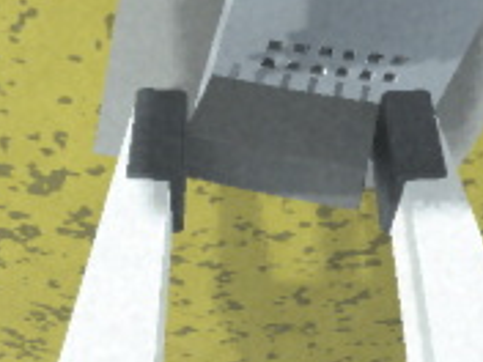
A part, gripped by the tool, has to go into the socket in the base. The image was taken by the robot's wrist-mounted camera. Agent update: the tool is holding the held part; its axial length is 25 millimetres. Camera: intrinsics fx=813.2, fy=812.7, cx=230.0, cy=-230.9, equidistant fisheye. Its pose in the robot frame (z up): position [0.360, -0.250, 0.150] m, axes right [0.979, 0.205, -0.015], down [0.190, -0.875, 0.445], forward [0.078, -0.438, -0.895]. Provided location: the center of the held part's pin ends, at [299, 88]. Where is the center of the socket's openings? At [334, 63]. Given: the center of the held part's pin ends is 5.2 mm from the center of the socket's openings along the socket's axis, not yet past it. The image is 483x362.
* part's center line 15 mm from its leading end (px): [283, 138]
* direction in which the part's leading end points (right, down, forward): [0.26, -0.28, 0.93]
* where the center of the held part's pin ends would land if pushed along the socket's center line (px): [298, 68]
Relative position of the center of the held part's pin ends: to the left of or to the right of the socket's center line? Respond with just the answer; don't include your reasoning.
left
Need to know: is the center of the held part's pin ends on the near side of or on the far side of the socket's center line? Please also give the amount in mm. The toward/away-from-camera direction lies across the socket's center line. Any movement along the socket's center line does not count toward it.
0.6 mm to the far side
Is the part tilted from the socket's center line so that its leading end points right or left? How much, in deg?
13° right
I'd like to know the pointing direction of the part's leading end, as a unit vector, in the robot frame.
[0.27, -0.11, -0.96]
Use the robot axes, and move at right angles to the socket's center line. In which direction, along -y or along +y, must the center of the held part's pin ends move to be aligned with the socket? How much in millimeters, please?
2.9 mm +y
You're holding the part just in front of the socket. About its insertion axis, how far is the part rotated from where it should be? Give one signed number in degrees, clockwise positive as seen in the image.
-11°
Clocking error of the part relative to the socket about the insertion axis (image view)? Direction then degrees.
CCW 11 deg
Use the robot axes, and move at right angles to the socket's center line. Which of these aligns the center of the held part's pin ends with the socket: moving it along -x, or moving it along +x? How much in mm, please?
6.6 mm +x
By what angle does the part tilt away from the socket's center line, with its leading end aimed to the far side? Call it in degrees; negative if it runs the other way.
11
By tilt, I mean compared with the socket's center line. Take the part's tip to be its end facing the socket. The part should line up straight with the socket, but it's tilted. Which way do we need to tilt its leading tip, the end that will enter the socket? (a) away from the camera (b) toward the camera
b
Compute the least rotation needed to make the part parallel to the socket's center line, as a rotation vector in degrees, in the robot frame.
[6, 16, 0]
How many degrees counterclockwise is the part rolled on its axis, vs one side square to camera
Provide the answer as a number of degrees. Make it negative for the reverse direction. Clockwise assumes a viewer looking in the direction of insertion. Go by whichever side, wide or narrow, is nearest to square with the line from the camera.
8
